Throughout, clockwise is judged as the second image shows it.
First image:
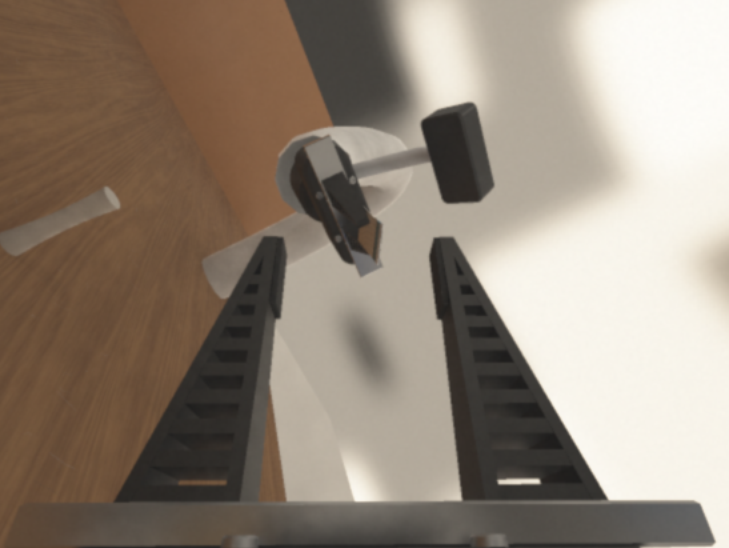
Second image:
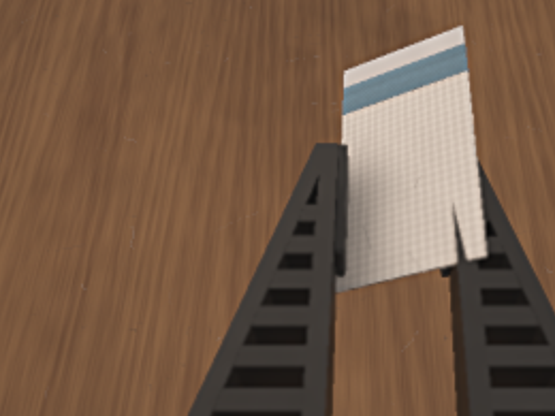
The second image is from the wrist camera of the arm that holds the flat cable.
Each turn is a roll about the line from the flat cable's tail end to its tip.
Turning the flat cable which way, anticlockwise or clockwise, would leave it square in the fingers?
clockwise
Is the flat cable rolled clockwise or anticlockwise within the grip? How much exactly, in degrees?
28° anticlockwise
